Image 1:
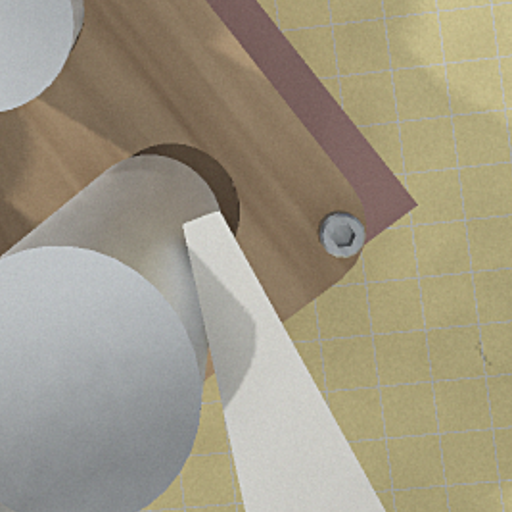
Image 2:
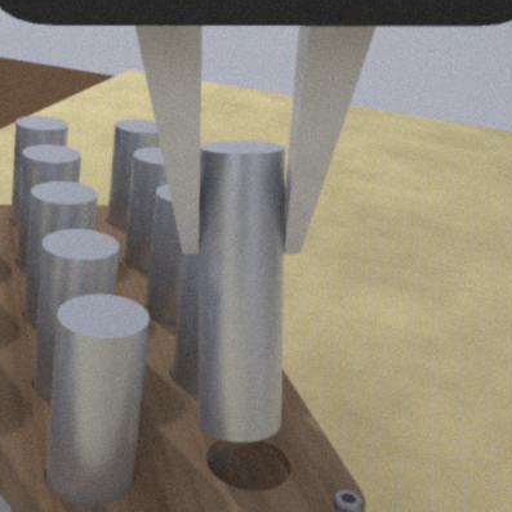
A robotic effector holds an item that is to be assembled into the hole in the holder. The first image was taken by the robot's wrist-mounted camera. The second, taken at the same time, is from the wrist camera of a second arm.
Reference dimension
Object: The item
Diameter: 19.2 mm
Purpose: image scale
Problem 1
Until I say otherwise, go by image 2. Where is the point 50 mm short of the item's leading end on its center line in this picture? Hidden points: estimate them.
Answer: [241, 211]
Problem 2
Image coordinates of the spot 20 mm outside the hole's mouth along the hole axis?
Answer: [258, 386]
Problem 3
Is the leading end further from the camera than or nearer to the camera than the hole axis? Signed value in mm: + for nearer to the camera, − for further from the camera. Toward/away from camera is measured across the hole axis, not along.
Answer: -1.1
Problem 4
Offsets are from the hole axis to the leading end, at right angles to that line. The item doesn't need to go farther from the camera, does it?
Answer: No, it doesn't.
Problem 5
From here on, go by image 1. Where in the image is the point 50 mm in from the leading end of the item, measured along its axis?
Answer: [95, 326]
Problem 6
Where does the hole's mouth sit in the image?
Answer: [171, 210]
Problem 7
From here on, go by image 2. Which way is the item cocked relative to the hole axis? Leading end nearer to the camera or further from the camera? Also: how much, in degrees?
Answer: Nearer, 7°
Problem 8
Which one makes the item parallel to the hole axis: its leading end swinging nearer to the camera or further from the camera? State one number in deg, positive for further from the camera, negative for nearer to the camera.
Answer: 7
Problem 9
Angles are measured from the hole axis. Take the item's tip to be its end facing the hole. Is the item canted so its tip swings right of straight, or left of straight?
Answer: Right
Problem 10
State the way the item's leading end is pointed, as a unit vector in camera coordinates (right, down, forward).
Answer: [0.00, 0.99, 0.13]
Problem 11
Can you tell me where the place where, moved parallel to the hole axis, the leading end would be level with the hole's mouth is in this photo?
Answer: [234, 456]
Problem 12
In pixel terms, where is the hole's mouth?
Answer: [248, 462]
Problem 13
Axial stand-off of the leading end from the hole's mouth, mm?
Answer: 9.5 mm
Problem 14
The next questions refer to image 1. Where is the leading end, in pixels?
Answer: [151, 225]
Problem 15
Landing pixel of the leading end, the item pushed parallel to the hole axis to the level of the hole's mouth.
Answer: [148, 208]
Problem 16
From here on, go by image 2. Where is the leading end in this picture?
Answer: [239, 421]
